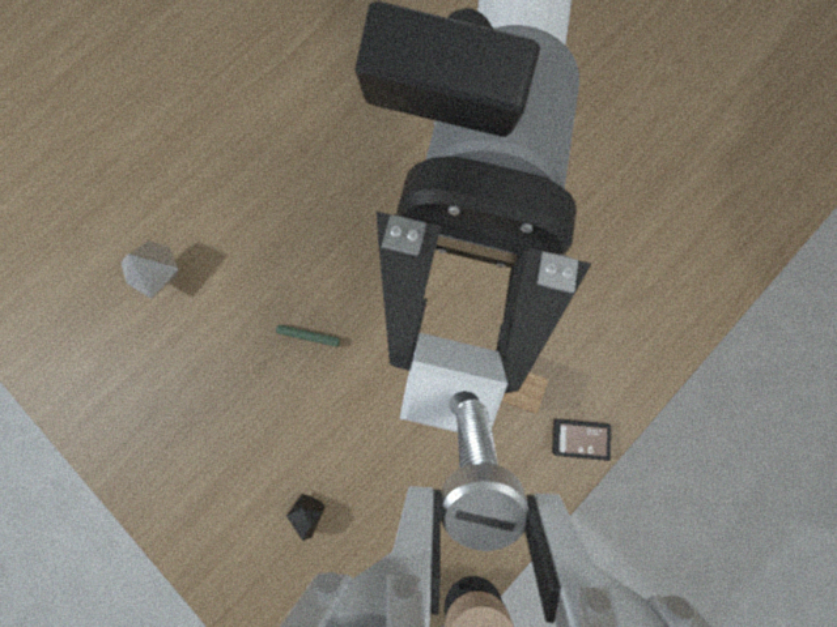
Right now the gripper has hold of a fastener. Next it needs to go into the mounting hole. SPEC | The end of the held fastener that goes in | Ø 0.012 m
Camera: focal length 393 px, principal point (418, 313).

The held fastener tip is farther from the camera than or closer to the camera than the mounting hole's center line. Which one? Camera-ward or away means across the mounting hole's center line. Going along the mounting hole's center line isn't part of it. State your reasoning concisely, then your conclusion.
Tip at (472, 412), mounting hole at (464, 404)
Gap along the axis ≈ 10.3 mm
Pushed straight in, it lands at (470, 397)
Its miss has a component of 6.7 px closer to the camera
Scale that way ≈ 2.15 px/mm
Offset = 6.7 / 2.15 = 3.1 mm
So: closer
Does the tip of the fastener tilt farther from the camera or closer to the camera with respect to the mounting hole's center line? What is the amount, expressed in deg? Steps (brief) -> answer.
If it were straight, the fastener would be seen about 34° from end-on
It's seen about 33° from end-on
Its tail end leans 34 - 33 = 1° closer to the camera, so its tip points farther from the camera
So: 1° farther
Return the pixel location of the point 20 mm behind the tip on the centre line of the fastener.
(476, 446)
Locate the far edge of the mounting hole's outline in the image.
(466, 418)
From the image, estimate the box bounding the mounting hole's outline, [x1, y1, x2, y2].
[449, 390, 480, 418]
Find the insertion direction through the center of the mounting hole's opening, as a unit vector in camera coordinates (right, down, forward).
[0.07, -0.34, 0.94]
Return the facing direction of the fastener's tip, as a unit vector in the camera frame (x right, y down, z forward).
[0.06, -0.32, 0.95]
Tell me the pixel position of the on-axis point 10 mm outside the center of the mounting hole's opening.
(465, 419)
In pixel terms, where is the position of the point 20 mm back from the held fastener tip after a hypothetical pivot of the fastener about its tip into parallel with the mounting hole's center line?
(475, 447)
